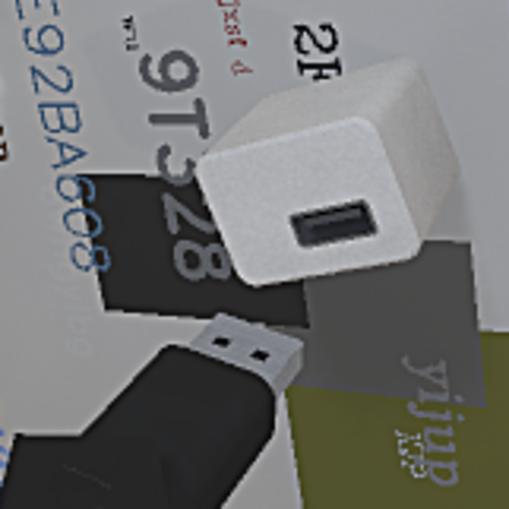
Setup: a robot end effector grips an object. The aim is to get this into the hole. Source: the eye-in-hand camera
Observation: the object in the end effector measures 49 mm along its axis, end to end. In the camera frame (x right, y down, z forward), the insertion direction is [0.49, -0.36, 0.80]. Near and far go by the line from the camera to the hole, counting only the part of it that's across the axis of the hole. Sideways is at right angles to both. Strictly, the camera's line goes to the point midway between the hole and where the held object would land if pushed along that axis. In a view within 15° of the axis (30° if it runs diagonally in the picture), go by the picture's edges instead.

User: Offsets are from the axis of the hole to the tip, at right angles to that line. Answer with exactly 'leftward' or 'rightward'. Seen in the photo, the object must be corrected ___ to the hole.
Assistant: leftward
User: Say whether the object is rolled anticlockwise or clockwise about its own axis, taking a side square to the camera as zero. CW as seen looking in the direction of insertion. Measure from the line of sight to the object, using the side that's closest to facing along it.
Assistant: anticlockwise
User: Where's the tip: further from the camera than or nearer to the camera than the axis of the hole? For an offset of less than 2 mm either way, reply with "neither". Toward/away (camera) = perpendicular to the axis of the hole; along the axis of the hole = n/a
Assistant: neither
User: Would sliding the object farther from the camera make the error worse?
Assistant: No
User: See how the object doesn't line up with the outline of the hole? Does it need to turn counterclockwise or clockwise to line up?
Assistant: counterclockwise
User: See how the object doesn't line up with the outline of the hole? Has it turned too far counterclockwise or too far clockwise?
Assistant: clockwise
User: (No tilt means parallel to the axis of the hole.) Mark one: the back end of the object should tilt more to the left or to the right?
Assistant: right
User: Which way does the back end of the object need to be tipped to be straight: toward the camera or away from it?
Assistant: The back end needs to be tipped toward the camera.
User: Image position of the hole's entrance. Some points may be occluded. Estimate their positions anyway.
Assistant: [332, 224]
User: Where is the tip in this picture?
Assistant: [259, 339]
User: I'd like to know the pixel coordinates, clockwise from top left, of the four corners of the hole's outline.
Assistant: [291, 218], [364, 202], [375, 231], [302, 245]
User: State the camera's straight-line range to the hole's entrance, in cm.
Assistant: 17.8 cm
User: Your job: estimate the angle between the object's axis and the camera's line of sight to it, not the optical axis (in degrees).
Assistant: 42.4
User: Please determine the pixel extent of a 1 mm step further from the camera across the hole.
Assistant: 5.5
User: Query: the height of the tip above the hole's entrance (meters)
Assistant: 0.0357
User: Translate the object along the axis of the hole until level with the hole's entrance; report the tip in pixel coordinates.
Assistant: [340, 222]
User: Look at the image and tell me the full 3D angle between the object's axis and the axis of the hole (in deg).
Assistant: 5.2
